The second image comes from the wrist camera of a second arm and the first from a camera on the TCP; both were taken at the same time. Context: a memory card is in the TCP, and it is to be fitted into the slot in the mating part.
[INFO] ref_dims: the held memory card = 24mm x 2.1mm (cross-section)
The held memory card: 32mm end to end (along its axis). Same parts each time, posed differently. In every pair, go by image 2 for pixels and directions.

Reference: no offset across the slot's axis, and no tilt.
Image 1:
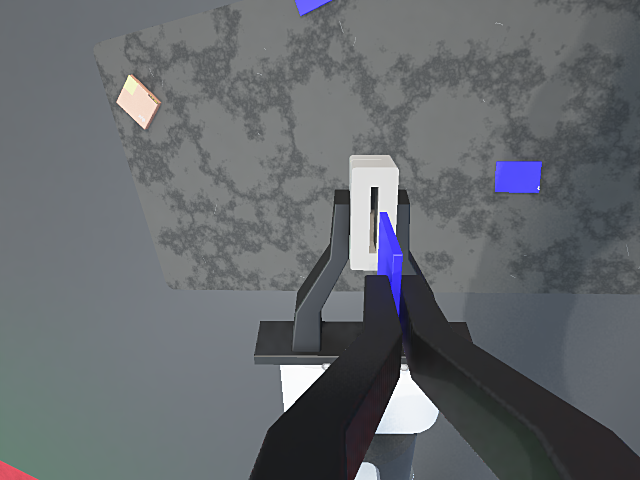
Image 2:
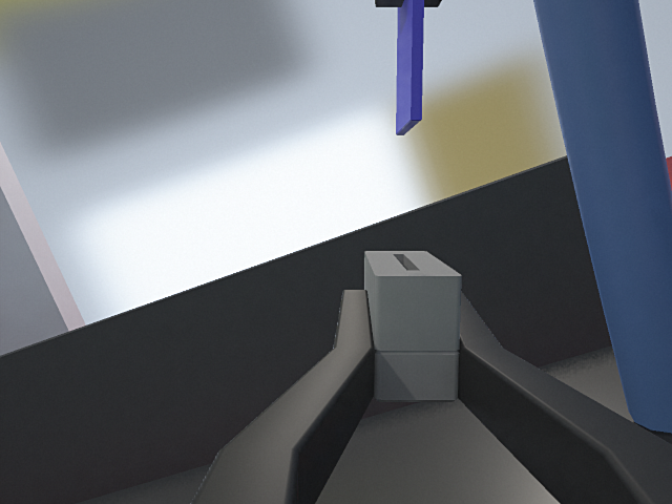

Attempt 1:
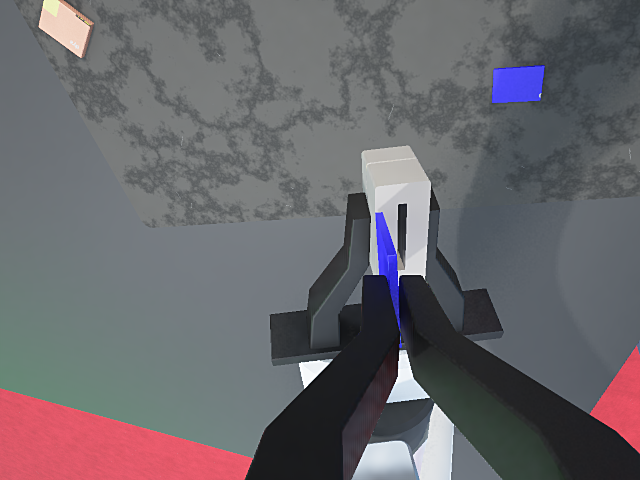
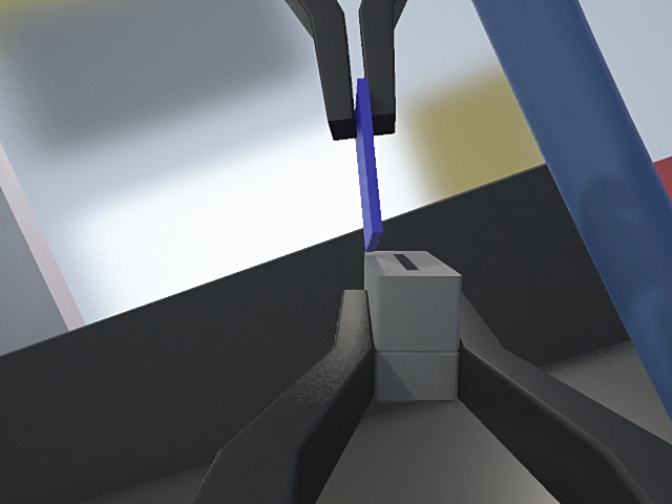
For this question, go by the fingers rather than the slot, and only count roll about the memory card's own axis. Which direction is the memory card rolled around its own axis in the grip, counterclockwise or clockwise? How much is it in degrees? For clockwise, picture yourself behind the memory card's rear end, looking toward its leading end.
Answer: 5 deg counterclockwise
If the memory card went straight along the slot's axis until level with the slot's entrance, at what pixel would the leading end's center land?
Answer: (373, 261)
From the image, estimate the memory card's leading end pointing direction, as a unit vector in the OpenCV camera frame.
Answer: [0.08, 0.99, -0.15]

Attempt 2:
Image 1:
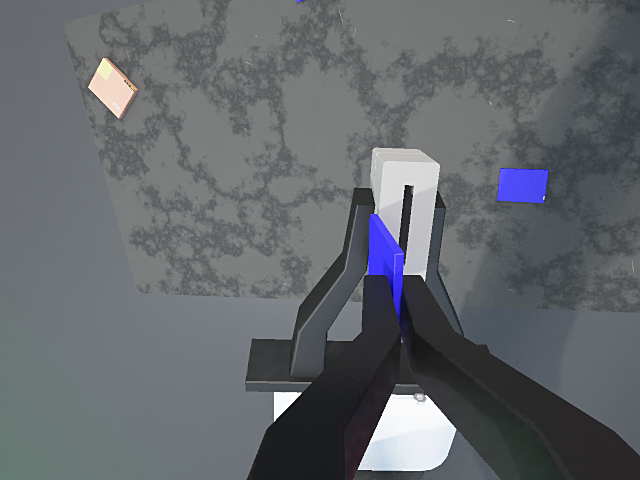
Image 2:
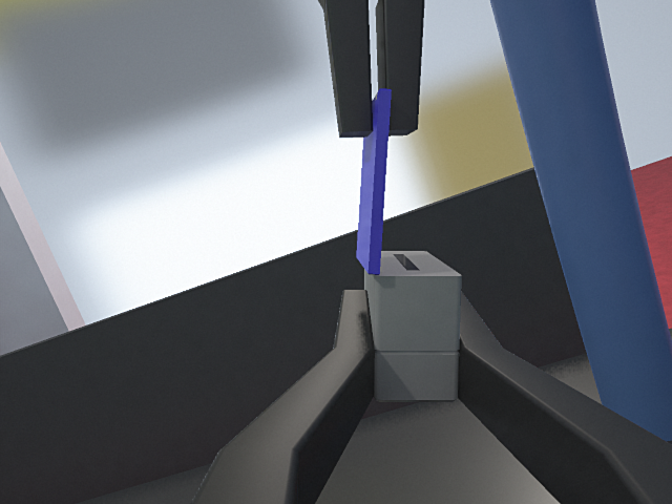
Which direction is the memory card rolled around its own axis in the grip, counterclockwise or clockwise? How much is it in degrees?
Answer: 0 deg
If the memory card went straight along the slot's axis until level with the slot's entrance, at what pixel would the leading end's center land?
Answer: (366, 267)
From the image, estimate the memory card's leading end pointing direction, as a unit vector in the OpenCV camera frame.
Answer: [-0.05, 0.99, 0.11]

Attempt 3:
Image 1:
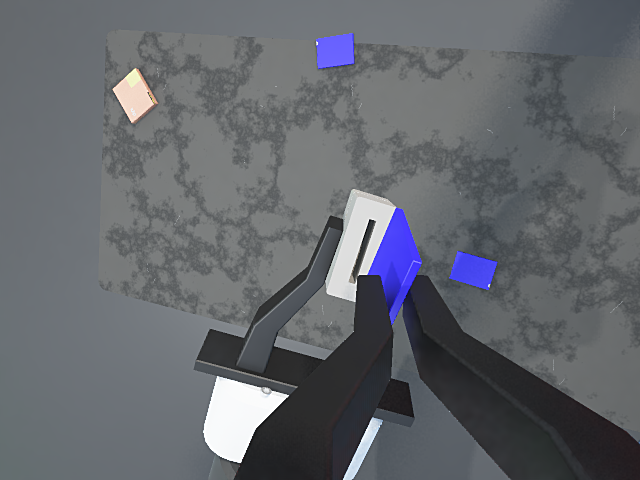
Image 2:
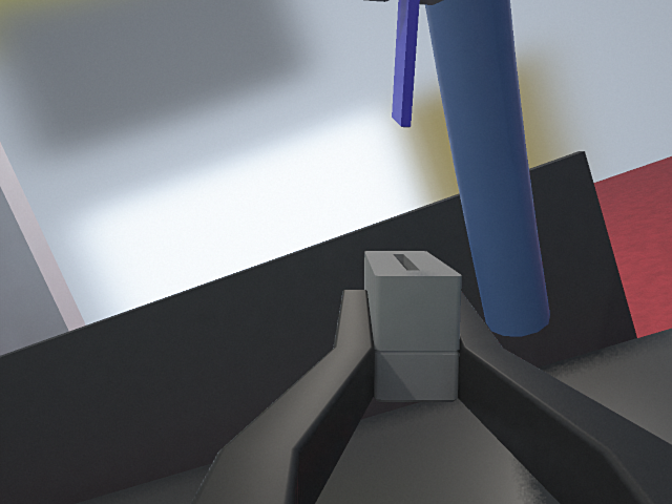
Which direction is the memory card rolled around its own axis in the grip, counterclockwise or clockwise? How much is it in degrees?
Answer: 19 deg clockwise
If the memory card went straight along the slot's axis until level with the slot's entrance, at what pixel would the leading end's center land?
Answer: (398, 255)
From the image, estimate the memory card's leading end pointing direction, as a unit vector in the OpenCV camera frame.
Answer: [-0.02, 0.94, 0.34]

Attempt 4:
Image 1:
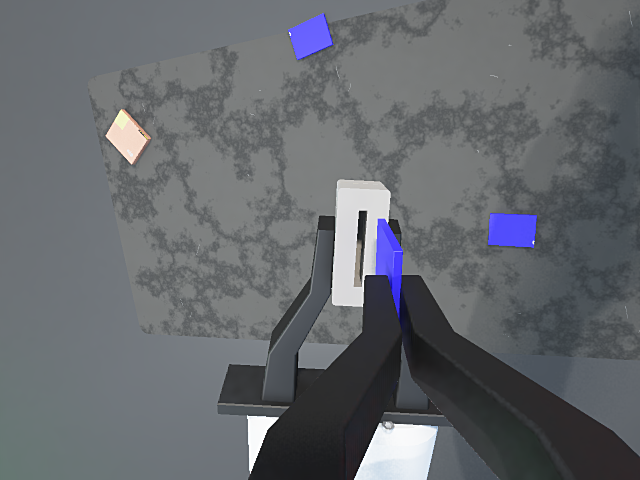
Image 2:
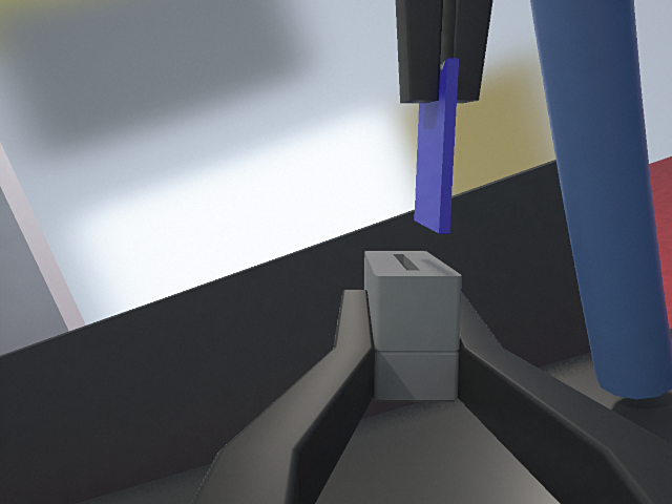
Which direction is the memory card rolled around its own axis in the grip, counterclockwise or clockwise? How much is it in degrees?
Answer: 1 deg clockwise
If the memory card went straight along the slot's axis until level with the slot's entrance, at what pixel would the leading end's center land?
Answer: (429, 261)
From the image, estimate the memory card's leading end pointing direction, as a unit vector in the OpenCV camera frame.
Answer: [-0.02, 0.99, 0.16]

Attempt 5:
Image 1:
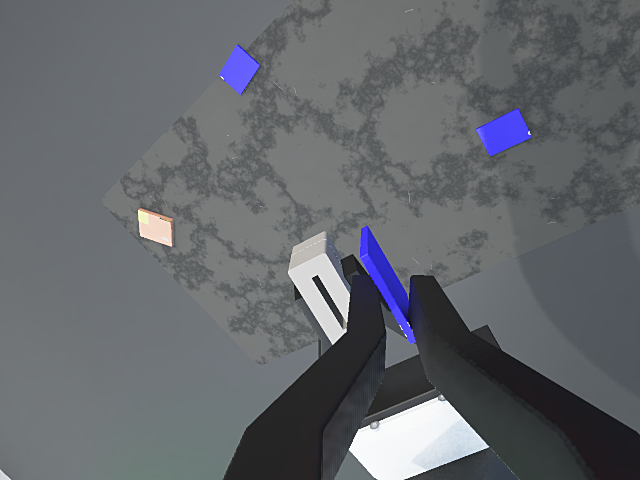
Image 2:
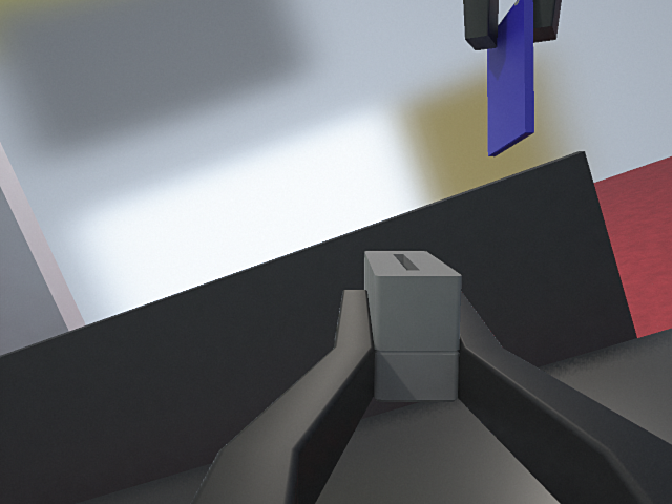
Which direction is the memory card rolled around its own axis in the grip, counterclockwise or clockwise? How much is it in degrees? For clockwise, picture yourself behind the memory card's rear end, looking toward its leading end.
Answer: 30 deg counterclockwise
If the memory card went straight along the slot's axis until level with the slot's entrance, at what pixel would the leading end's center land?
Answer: (504, 251)
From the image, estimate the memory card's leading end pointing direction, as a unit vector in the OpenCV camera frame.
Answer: [0.00, 1.00, -0.02]
